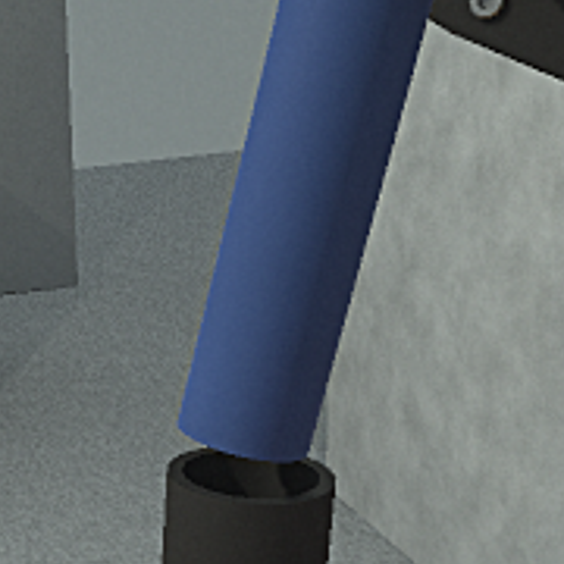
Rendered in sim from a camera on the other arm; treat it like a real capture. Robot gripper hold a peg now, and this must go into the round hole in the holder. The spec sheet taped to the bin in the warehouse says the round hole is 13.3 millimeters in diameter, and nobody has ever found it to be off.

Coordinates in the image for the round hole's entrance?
(250, 473)
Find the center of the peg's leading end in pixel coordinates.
(242, 437)
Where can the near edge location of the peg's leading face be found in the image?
(241, 456)
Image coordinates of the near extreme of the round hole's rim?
(249, 497)
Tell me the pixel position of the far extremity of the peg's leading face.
(243, 419)
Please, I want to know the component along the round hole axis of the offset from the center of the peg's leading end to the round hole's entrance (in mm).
4.7
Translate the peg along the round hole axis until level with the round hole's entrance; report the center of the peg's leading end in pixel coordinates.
(238, 483)
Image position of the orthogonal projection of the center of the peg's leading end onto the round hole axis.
(254, 428)
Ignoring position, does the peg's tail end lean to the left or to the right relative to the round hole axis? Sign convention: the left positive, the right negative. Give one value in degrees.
-9
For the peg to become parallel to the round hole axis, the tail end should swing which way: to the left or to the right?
Left
